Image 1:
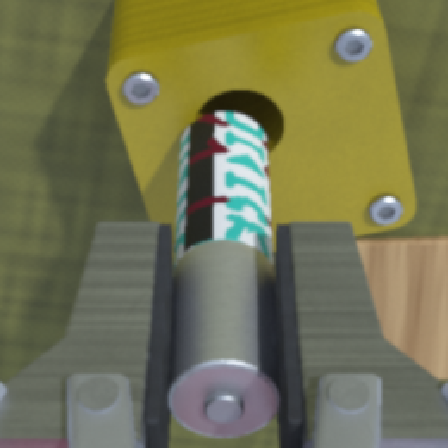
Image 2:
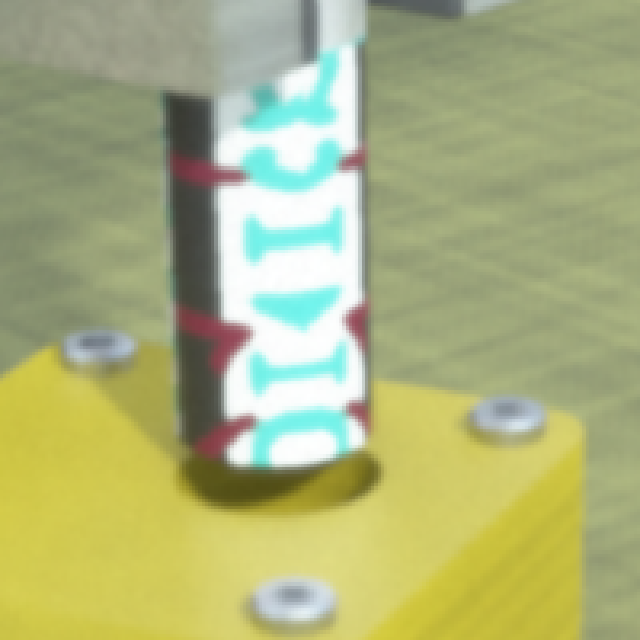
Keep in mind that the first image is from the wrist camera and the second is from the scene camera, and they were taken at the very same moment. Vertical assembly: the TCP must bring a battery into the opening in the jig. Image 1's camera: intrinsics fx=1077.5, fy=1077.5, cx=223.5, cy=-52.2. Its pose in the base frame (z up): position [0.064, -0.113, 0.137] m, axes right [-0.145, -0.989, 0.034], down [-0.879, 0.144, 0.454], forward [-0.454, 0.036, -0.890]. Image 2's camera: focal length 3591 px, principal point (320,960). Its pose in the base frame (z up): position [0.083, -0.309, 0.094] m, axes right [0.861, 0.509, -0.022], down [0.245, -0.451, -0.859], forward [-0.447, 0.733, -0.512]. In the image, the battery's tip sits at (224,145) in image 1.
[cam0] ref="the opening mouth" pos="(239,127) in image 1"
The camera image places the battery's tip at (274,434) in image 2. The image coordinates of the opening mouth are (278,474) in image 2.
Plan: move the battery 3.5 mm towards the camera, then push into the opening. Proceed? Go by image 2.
No. Tilt the battery's rear end 3° towards the camera, pivoting on its tip. Then make that move, and slide it straight in.

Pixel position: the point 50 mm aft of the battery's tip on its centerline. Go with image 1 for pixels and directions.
(224,402)

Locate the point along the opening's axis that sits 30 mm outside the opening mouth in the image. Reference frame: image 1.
(249,254)

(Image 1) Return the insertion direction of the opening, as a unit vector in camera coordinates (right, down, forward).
[-0.03, -0.45, 0.89]

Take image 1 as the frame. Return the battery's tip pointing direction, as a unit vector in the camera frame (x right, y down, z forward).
[0.00, -0.48, 0.88]

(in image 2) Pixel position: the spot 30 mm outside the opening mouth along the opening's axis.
(265,63)

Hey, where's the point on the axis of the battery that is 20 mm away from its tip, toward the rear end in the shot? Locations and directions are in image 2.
(265,162)

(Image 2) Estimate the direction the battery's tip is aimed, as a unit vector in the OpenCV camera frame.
[0.03, 0.88, 0.47]

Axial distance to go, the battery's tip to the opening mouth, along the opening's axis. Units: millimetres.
1.7 mm

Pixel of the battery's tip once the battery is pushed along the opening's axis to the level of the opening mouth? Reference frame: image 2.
(275,455)

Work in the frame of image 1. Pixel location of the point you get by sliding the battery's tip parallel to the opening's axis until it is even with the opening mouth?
(223,138)
